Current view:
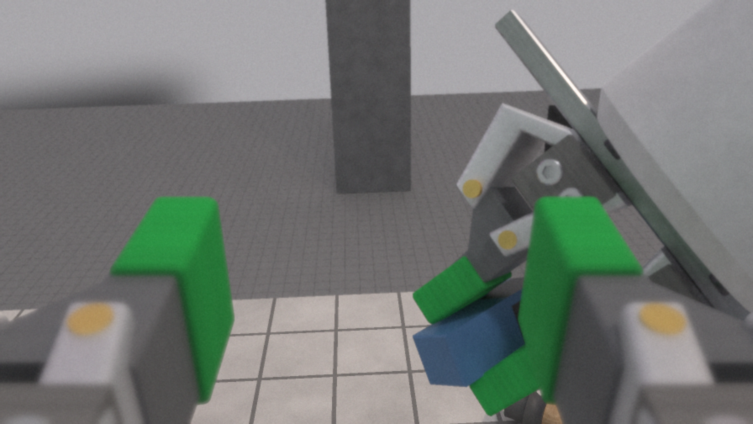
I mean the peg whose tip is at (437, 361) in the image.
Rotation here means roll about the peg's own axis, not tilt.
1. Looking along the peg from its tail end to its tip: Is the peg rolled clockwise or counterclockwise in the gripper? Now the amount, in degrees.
Counterclockwise, 21 degrees
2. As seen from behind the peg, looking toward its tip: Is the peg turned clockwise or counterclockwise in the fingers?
Counterclockwise
